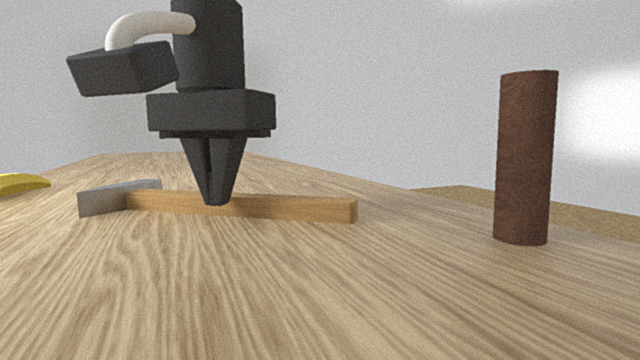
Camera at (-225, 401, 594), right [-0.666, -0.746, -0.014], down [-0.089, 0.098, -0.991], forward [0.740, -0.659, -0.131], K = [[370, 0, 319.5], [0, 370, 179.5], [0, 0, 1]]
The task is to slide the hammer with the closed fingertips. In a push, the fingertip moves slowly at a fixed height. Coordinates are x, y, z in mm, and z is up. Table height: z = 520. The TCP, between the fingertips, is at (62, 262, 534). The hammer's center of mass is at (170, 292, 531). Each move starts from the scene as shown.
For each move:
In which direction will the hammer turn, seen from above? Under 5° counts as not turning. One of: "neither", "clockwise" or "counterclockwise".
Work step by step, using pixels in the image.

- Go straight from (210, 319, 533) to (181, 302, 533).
Center of mass: (141, 196)
Path: (101, 192) to (127, 194)
Looking along the push, its line passes 3 mm right of the center of mass.
That leaves almost no lever to turn it.
Answer: neither

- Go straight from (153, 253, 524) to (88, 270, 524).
Center of mass: (141, 196)
Path: (186, 200) to (196, 212)
Looking along the push, its line passes 42 mm left of the center of mass.
Pushing on the left turns it clockwise.
Answer: clockwise

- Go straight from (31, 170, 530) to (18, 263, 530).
Center of mass: (141, 196)
Path: (322, 198) to (243, 217)
Looking along the push, its line passes 154 mm left of the center of mass.
Pushing on the left turns it clockwise.
Answer: clockwise

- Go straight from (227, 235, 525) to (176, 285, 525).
Center of mass: (141, 196)
Path: (176, 190) to (146, 201)
The line of the push goes through the center of mass.
That leaves almost no lever to turn it.
Answer: neither

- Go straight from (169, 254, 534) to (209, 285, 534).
Center of mass: (141, 196)
Path: (178, 189) to (136, 188)
Looking along the push, its line passes 30 mm right of the center of mass.
Pushing on the right turns it counterclockwise.
Answer: counterclockwise
